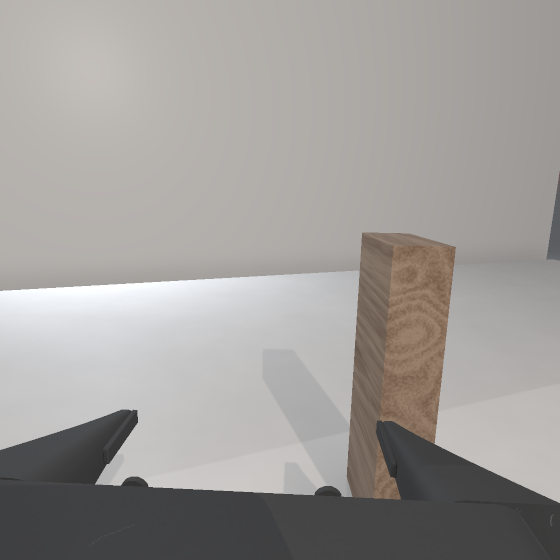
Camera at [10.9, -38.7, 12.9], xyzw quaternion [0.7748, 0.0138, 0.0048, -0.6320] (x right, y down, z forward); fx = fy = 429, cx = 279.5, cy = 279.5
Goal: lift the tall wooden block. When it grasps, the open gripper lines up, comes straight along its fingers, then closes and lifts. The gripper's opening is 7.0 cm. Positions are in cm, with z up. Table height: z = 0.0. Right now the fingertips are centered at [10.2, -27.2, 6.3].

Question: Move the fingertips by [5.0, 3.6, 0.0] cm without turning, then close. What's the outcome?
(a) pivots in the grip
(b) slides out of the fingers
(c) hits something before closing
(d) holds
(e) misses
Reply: d

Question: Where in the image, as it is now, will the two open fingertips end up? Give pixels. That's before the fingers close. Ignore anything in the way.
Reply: [303, 370] and [491, 378]

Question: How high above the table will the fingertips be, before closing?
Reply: 6.3 cm

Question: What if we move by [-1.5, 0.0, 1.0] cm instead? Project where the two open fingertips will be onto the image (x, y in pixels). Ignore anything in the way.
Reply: [84, 384] and [325, 394]

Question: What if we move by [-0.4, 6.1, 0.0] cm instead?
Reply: [176, 344] and [338, 350]

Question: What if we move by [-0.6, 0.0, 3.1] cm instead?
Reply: [111, 314] and [361, 323]

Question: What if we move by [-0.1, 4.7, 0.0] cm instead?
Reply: [174, 355] and [348, 362]
